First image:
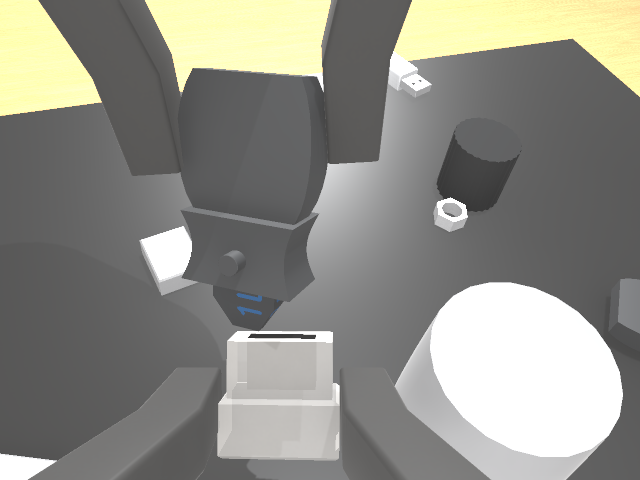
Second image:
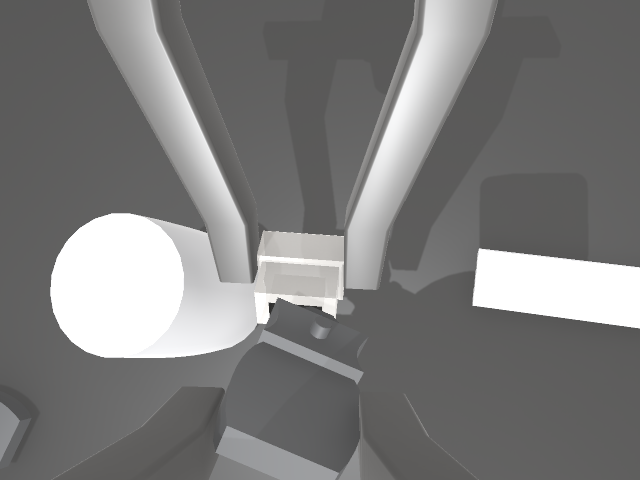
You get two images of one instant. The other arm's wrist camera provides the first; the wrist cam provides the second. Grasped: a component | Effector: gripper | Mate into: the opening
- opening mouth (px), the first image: (282, 336)
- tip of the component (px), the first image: (248, 326)
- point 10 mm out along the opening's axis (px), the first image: (282, 290)
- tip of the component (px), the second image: (320, 314)
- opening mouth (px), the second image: (295, 311)
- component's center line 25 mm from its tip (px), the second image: (303, 372)
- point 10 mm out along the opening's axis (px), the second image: (290, 340)
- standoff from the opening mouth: 2.5 mm
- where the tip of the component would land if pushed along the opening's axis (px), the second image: (321, 306)
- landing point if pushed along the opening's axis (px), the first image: (247, 338)
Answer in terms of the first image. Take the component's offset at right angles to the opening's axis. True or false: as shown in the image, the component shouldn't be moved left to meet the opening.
True
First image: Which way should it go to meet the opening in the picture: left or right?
Right
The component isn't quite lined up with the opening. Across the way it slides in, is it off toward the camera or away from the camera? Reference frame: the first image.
toward
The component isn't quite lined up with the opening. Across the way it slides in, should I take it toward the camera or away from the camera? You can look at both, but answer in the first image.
away
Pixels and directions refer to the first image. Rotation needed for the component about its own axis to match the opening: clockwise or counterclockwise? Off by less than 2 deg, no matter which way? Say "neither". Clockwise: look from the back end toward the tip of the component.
counterclockwise
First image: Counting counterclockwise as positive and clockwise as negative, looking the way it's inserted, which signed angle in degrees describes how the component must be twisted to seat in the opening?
19°
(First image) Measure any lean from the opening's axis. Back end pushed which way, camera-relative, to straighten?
Away from the camera.
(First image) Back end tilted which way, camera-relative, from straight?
Toward the camera.
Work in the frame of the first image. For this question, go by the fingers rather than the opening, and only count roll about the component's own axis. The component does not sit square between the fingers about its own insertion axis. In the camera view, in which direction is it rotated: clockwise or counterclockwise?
Clockwise
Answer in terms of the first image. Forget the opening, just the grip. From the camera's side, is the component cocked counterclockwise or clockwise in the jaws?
clockwise
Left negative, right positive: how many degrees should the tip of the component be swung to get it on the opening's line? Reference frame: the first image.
2°
